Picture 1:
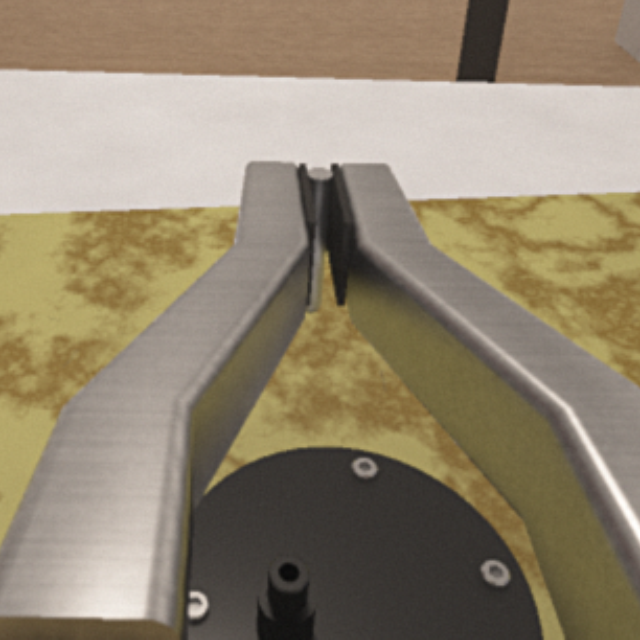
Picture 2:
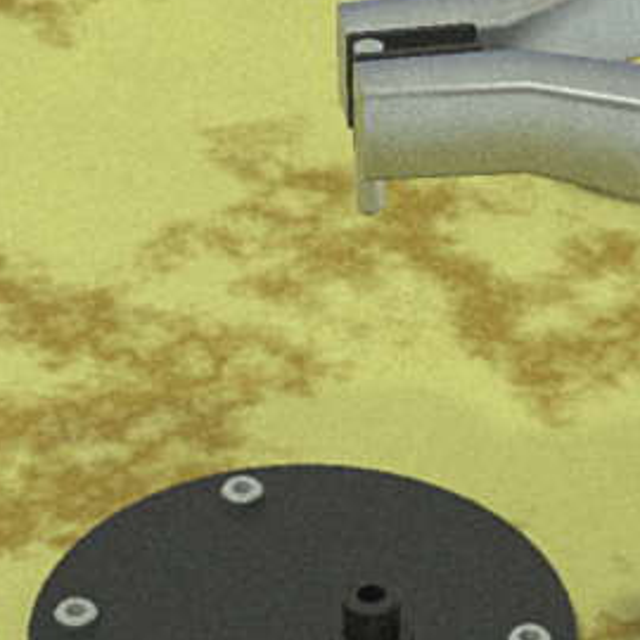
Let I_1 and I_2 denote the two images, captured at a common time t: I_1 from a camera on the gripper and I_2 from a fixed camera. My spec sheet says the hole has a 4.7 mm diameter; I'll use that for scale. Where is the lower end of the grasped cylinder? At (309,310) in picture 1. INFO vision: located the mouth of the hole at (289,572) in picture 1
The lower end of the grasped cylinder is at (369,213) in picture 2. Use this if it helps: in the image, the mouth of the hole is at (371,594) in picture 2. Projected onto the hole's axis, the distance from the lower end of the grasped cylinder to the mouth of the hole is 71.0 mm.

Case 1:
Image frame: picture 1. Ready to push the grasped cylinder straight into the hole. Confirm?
Yes. It's lined up and straight, so guide it straight in.
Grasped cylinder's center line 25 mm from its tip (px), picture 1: (318,188)
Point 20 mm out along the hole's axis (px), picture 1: (293,508)
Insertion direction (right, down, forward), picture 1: [-0.01, 0.90, 0.45]
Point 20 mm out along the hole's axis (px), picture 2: (370,492)
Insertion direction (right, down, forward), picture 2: [-0.01, 0.74, 0.68]
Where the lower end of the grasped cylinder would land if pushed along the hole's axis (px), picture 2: (371,594)
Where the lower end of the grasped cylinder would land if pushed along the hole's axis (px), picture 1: (289,572)
